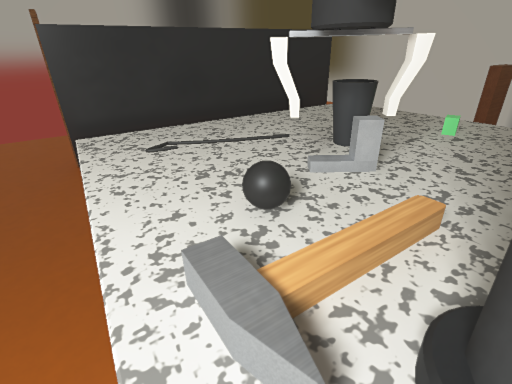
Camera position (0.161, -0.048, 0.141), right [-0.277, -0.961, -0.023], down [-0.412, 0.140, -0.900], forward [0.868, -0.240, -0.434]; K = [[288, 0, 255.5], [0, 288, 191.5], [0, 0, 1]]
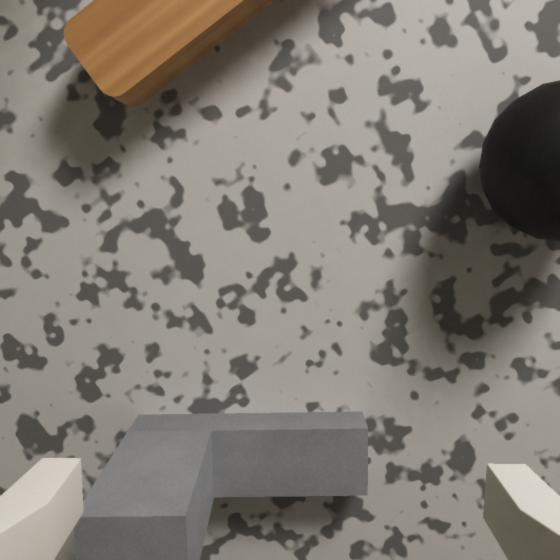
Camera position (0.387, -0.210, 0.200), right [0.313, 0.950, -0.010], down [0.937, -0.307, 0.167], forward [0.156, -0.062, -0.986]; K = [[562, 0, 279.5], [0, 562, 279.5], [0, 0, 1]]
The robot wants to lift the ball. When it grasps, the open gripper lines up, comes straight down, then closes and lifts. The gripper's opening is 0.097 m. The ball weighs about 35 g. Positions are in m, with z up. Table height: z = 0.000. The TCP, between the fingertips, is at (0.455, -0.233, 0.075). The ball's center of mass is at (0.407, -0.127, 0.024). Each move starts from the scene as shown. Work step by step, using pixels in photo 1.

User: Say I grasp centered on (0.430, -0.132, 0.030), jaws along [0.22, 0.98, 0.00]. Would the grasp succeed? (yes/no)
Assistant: Open fingertips: (218, 172) and (310, 168)
Their height above the table: 0.030 m
Way in: clear.
The fingers overlap it by 0.011 m from their tips.
They meet a corner or a slope.
That's too steep for friction to hold.
Answer: no

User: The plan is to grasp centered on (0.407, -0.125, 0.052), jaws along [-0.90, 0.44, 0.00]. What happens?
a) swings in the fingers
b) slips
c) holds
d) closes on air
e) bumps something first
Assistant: Open fingertips: (254, 177) and (270, 143)
Their height above the table: 0.052 m
Way in: clear.
Between the pads: nothing. They close 0.004 m short of it.
Answer: d

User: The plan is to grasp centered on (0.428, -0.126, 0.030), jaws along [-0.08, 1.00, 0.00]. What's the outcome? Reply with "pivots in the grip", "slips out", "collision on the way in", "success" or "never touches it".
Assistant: Open fingertips: (213, 179) and (300, 164)
Their height above the table: 0.030 m
Way in: clear.
The fingers overlap it by 0.013 m from their tips.
They meet a corner or a slope.
That's too steep for friction to hold.
Answer: slips out

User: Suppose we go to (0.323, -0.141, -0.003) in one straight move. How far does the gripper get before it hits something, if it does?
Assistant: Path of the gripper's tip: (341, 115) to (316, 255)
Height above the table: 0.075 m to -0.003 m
After 0.072 m, a finger hits the ball at (275, 162).
Answer: About 0.072 m

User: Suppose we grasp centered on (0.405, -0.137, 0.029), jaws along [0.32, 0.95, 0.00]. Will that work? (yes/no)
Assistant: Open fingertips: (227, 179) and (327, 179)
Their height above the table: 0.029 m
Way in: clear.
The fingers overlap it by 0.019 m from their tips.
Width at the pads: 0.045 m
Once gripped, the pads press on it about 10° from head-on.
Weight: about 35 g
Center of mass: (266, 185), 0.001 m horizontally from the middle of where it's gripped
The pads can hold that.
Answer: yes
